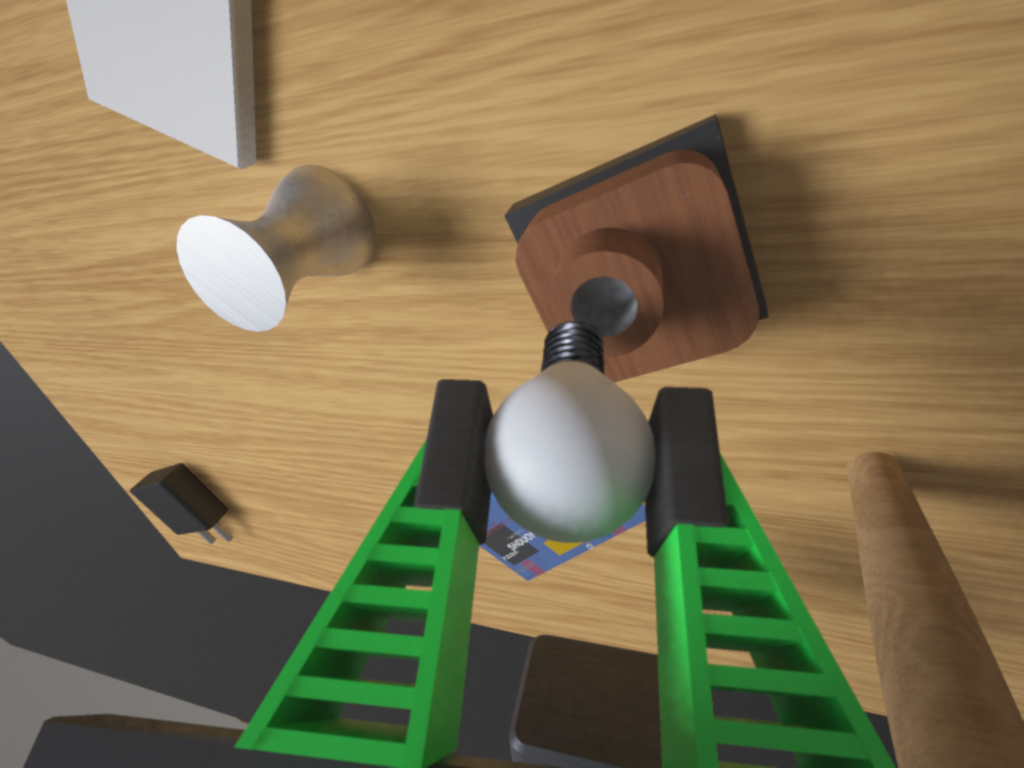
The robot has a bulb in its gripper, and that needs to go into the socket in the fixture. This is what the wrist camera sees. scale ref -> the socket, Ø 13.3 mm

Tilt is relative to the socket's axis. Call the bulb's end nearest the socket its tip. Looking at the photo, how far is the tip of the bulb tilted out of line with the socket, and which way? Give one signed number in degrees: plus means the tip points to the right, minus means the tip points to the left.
-7°
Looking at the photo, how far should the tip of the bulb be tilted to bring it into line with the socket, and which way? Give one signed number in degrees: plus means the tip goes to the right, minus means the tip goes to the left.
7°
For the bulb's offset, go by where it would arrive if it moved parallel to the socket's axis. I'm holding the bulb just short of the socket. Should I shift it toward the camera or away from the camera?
I should shift it toward the camera.
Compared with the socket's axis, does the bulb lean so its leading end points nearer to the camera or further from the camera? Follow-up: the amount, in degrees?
10 degrees nearer
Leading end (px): (573, 343)
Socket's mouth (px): (603, 307)
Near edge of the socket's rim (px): (610, 277)
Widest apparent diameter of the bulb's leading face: 59 px
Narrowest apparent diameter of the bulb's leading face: 45 px
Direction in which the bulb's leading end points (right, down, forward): [0.12, -0.70, 0.71]
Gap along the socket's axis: 8 mm
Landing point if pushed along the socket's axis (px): (578, 325)
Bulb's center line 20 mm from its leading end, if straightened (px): (559, 402)
